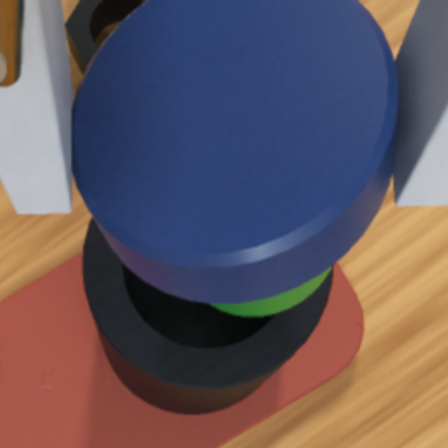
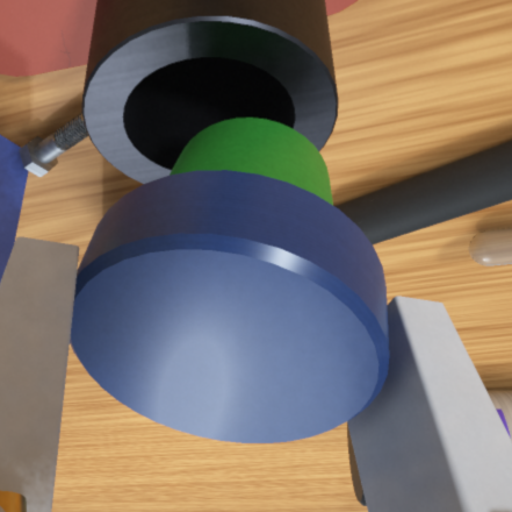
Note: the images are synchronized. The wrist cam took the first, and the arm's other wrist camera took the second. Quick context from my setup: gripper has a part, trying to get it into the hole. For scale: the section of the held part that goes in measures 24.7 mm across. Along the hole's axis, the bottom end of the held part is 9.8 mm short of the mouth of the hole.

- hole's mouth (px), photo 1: [207, 263]
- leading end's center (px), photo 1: [258, 242]
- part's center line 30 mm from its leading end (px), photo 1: [224, 110]
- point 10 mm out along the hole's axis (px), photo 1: [212, 244]
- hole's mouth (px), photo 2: [208, 123]
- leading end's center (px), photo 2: [251, 183]
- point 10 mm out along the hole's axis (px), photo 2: [207, 178]
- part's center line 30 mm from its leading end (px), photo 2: [217, 356]
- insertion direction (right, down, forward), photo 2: [0.04, -0.86, 0.51]
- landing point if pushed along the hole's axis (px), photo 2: [249, 130]
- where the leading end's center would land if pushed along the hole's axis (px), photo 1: [250, 260]

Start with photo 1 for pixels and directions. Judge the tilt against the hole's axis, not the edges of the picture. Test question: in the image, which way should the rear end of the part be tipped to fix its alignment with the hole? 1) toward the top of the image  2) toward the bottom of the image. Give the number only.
2

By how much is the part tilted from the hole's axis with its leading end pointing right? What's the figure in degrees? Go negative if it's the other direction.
13

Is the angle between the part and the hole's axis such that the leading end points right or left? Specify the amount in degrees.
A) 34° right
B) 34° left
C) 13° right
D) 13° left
C

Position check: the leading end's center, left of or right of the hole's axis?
right

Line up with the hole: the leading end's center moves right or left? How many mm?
left, 6.3 mm
